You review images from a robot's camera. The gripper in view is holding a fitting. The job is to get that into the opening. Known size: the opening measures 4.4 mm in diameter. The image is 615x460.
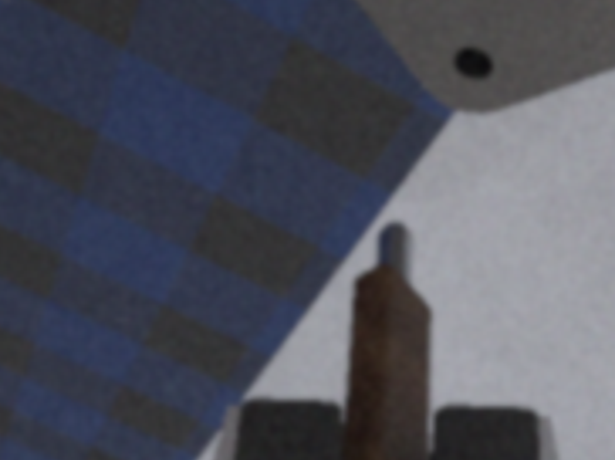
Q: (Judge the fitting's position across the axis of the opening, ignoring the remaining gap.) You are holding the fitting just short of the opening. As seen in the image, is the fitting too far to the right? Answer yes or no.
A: No
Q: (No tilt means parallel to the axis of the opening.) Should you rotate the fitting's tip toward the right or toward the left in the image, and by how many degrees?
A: Toward the right, 12°
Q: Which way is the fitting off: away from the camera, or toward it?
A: away
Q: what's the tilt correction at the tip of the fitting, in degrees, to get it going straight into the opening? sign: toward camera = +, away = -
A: +14°
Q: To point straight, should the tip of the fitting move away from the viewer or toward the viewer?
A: toward
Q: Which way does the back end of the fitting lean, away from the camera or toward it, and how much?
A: Toward the camera, 14 degrees.
